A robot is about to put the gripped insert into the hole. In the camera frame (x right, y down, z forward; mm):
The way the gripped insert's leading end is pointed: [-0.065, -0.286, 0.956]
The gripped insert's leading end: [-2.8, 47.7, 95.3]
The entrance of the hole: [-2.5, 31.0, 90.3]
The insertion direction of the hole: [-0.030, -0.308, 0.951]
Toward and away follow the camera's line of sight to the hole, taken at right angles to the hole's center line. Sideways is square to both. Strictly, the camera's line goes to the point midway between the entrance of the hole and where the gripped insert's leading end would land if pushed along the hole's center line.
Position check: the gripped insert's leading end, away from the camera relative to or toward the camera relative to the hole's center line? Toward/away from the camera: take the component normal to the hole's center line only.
Away
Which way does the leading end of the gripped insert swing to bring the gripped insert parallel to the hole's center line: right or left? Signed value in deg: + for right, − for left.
2
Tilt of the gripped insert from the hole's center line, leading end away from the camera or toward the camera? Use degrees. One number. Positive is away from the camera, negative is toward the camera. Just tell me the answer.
1
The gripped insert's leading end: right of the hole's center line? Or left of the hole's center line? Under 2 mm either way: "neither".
neither
